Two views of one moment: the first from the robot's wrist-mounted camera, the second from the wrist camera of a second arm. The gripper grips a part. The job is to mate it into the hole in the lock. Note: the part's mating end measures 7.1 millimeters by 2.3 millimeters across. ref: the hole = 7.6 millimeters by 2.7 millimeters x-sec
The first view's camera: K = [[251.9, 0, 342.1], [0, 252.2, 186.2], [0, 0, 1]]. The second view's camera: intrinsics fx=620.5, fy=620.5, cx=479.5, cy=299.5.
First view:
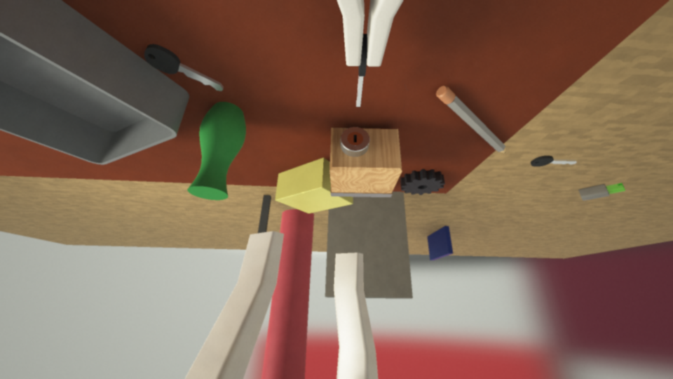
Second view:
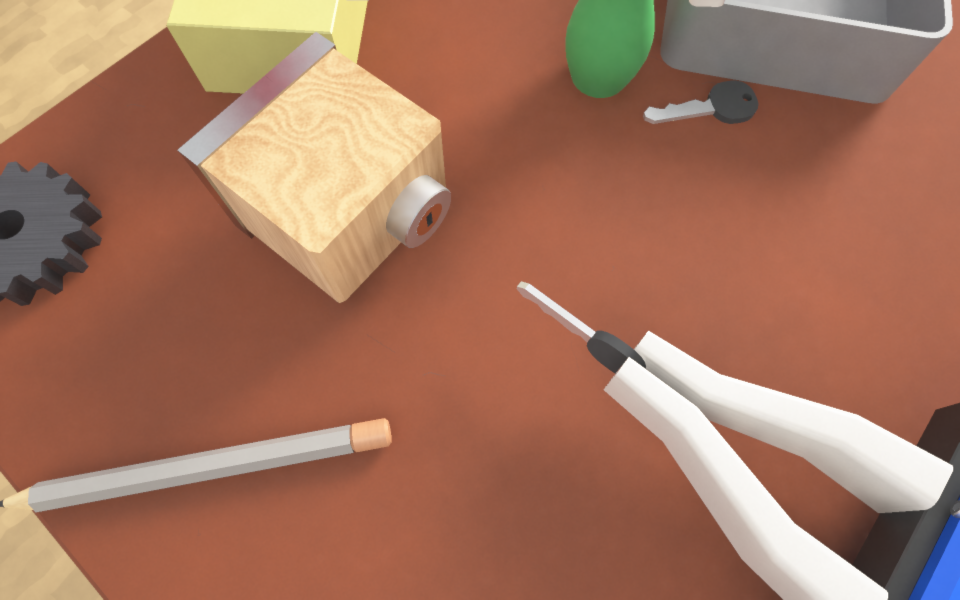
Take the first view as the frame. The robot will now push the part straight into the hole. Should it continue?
Yes. It's lined up and straight, so guide it straight in.

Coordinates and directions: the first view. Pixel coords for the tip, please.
(358, 105)

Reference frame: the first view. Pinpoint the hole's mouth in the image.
(355, 138)

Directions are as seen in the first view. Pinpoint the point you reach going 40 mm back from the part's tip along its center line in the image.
(363, 52)

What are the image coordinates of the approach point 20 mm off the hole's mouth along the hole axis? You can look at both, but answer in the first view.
(356, 123)

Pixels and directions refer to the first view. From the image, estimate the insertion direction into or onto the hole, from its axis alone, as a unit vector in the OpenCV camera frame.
[-0.01, 0.40, 0.91]

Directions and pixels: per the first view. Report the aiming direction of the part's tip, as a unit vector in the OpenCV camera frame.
[-0.01, 0.40, 0.91]

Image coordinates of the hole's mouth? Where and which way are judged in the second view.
(429, 219)

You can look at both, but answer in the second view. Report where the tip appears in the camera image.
(518, 285)

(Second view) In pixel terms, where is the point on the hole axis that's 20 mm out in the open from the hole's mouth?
(475, 252)

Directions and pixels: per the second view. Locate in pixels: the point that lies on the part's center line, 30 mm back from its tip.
(594, 340)

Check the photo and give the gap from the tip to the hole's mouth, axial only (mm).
38.4 mm

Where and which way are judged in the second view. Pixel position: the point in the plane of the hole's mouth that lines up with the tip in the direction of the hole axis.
(429, 219)

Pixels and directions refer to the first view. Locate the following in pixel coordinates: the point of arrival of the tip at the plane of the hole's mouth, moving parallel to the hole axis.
(355, 138)
